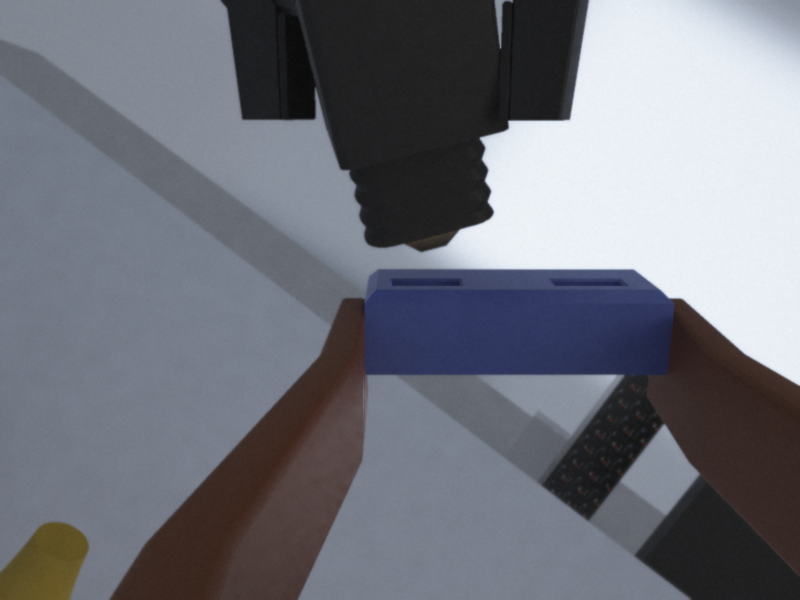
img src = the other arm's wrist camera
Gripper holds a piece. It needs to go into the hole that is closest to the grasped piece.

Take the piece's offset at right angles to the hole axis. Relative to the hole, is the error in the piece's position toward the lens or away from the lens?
Away from the lens
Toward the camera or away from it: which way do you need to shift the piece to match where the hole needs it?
Toward
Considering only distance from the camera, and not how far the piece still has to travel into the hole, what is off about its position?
It is too far from the camera
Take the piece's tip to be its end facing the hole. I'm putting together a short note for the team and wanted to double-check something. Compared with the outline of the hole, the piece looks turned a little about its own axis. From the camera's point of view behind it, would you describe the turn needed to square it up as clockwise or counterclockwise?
Clockwise
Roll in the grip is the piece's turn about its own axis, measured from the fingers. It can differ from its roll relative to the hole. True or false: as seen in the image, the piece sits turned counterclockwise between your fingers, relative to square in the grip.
True
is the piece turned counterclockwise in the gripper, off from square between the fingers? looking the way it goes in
yes
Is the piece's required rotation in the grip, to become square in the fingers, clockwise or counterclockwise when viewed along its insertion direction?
Clockwise
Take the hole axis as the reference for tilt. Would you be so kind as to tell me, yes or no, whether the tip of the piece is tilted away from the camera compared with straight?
Yes
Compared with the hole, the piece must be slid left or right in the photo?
Left
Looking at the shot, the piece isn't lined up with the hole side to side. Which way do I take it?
Left
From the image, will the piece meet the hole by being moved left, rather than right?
Yes
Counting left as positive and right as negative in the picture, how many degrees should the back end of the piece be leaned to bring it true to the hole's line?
-10.0°
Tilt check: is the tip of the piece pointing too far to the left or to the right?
right
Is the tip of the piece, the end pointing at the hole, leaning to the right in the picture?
Yes
